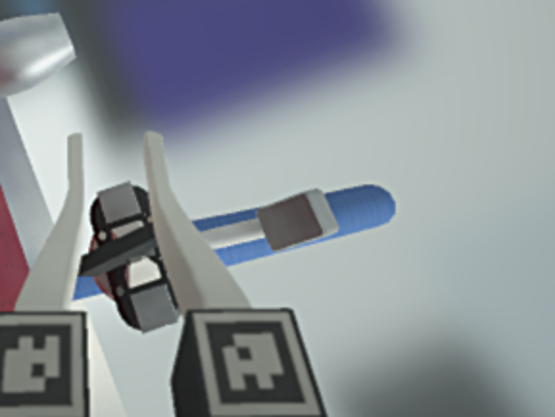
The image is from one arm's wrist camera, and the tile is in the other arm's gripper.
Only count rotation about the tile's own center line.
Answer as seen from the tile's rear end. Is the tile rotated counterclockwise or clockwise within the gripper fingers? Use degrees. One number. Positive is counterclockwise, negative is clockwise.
-7
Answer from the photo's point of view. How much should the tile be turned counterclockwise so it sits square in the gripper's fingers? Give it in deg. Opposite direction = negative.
-7
